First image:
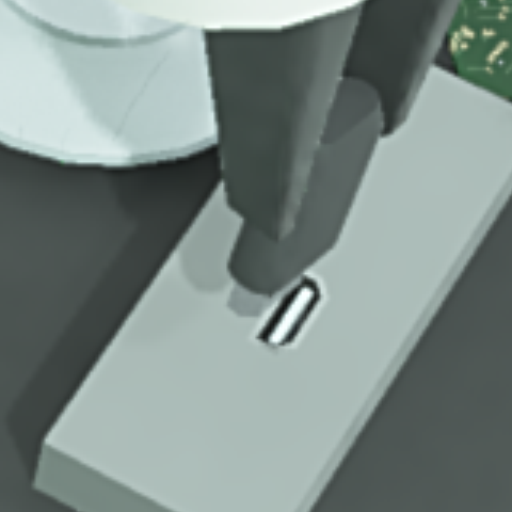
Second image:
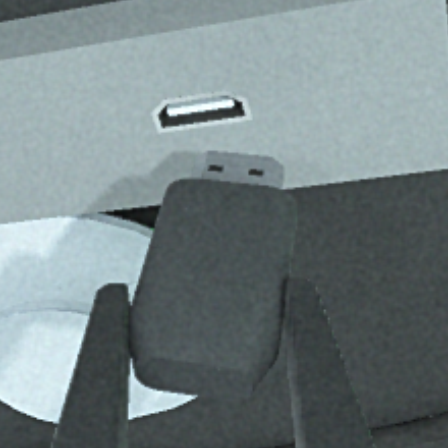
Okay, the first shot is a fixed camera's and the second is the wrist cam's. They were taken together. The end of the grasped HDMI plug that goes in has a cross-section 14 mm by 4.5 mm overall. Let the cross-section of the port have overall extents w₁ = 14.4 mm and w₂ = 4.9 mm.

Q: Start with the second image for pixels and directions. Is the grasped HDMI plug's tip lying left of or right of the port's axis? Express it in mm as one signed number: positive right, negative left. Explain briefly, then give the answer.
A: Tip at (239, 163), port at (199, 110)
Gap along the axis ≈ 11.1 mm
Pushed straight in, it lands at (242, 118)
Its miss has a component of 43.3 px right
Scale that way ≈ 6.05 px/mm
Offset = 43.3 / 6.05 = 7.2 mm
Answer: 7.2
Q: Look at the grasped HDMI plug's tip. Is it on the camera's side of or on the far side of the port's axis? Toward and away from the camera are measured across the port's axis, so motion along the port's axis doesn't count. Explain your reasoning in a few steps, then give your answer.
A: The second image: tip at (239, 163), port at (199, 110)
The first image: tip at (267, 291), port at (292, 312)
Let g be the gap along the axis, d the offset away from the second image's camera, and s the offset to the right in the second image
s ≈ 7.2 mm
In the second image it looks 7.4 mm out along the axis: 0.63 g + 0.77 d - 0.03 s = 7.4
In the first image it looks -4.3 mm across the axis (right is positive): -0.86 d - 0.51 s = -4.3
Solving: g = 11.2 mm, d = 0.7 mm
Answer: far side
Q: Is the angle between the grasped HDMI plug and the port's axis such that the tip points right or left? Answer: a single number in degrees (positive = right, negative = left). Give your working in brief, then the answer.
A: Tip at (239, 163)
30 mm back along its center line: (207, 312)
If it were straight, that would be at (229, 316)
The difference has a component of 23.0 px left
At about 7.62 px/mm, that's 23.0 / 7.62 = 3.0 mm
Its tail end leans asin(3.0 / 30) = 6° that way, so its tip points right
Answer: 6
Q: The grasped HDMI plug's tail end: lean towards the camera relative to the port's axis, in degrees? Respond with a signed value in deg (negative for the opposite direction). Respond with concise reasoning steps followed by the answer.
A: Tip at (239, 163)
30 mm back along its center line: (207, 312)
If it were straight, that would be at (229, 316)
The difference has a component of 1.0 px towards the camera
At about 4.83 px/mm, that's 1.0 / 4.83 = 0.2 mm
Its tail end leans asin(0.2 / 30) = 0° that way
Answer: 0
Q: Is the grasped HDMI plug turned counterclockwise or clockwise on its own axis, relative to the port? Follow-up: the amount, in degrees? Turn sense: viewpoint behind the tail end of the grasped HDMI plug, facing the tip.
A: 13° clockwise
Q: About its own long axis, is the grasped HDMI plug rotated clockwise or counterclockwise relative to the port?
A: clockwise
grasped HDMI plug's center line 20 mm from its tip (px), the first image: (300, 204)
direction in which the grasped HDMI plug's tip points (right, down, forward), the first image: [-0.11, 0.62, 0.78]
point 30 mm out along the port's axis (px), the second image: (183, 244)
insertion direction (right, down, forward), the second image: [0.09, -0.64, 0.77]
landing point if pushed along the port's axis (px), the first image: (254, 334)
